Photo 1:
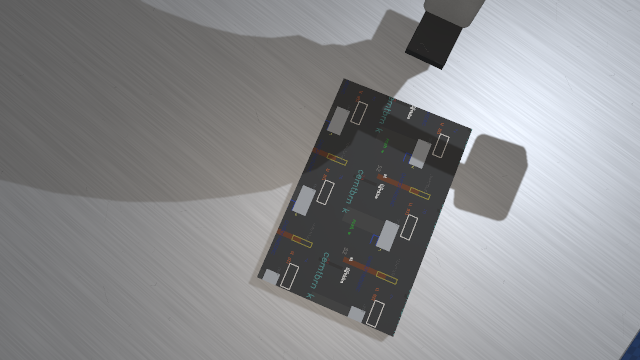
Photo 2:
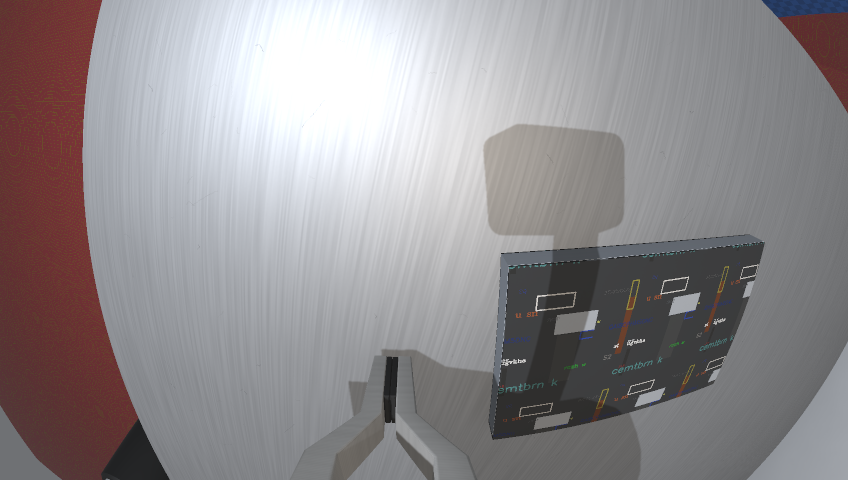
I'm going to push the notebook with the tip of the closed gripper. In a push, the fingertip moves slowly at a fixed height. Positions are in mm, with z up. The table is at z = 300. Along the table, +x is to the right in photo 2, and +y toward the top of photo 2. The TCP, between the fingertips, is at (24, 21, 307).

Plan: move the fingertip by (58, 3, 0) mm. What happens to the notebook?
It slides along with almost no turn.

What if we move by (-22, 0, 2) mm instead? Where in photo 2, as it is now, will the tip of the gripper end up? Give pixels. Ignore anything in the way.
(338, 371)
